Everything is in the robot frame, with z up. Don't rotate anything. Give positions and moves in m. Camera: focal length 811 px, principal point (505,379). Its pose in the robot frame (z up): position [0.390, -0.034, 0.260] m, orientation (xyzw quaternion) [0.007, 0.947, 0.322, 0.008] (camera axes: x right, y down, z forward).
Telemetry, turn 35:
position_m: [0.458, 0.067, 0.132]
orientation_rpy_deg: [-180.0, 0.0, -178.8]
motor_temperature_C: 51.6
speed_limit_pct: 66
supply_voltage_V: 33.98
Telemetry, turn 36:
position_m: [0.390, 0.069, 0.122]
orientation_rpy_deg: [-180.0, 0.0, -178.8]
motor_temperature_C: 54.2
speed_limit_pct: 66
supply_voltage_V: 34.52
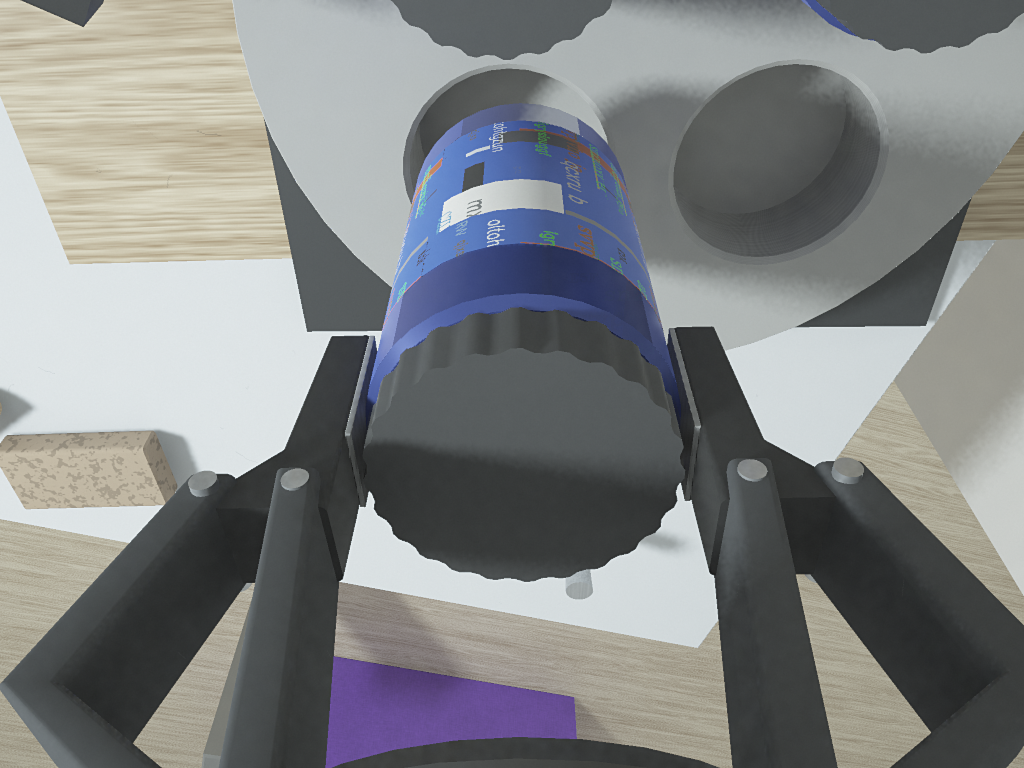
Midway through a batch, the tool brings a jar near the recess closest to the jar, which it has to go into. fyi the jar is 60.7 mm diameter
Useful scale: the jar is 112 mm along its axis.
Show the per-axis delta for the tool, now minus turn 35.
[-0.068, 0.002, -0.010]
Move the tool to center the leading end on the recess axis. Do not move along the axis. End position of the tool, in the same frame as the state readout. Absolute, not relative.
[0.393, 0.074, 0.122]
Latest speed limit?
66%
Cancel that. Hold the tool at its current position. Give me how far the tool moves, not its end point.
[0.000, 0.000, 0.000]
